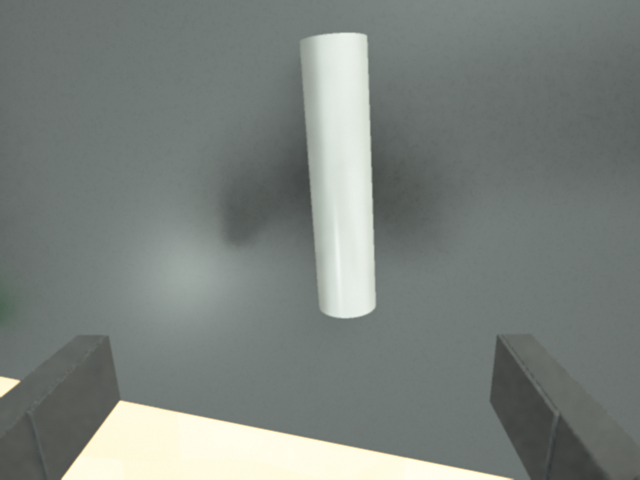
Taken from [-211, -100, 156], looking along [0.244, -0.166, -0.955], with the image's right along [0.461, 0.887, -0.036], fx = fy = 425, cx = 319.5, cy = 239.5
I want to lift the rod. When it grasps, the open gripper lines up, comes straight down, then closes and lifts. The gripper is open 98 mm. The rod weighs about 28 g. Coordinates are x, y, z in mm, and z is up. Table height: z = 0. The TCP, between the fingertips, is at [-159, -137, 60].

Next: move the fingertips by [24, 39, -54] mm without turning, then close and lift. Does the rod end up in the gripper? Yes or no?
Yes

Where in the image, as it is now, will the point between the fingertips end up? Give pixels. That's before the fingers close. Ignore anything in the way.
[431, 295]

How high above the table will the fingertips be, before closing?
7 mm
